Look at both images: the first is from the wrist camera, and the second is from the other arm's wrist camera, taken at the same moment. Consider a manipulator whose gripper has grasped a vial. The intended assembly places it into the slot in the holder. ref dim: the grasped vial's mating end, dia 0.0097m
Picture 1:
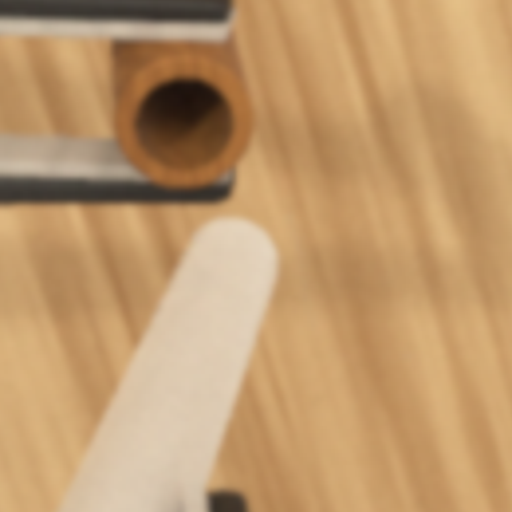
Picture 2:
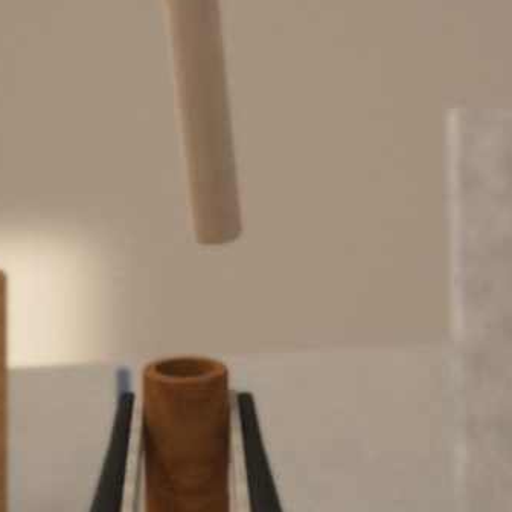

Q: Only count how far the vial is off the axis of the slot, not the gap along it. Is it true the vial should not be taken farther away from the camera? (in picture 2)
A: Yes
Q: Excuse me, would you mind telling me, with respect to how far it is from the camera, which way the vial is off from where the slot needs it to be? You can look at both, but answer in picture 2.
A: Too far from the camera
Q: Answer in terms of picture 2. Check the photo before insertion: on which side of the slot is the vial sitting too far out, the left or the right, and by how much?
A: The right, 6.5 mm
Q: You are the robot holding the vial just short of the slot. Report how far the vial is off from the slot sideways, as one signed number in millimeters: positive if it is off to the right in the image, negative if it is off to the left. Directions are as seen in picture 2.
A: +6.5 mm
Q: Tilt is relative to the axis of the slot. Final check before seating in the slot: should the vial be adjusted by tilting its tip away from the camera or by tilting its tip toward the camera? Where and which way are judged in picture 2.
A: It should be adjusted by tilting its tip 11° toward the camera.
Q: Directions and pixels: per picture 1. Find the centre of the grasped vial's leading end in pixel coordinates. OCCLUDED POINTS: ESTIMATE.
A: (233, 260)
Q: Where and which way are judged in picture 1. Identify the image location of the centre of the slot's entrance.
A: (184, 123)
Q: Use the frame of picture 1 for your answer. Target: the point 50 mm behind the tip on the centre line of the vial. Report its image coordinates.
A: (156, 446)
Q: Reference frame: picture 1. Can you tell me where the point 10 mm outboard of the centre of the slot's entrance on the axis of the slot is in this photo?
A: (188, 154)
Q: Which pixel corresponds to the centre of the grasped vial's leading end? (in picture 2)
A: (218, 236)
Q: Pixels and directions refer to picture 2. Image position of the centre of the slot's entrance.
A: (185, 367)
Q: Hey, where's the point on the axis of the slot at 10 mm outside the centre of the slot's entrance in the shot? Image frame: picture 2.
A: (184, 314)
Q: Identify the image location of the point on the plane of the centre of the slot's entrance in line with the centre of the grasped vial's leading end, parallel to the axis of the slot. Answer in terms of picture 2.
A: (219, 361)
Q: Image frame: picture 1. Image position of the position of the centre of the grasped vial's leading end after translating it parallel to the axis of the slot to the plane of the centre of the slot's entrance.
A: (218, 176)
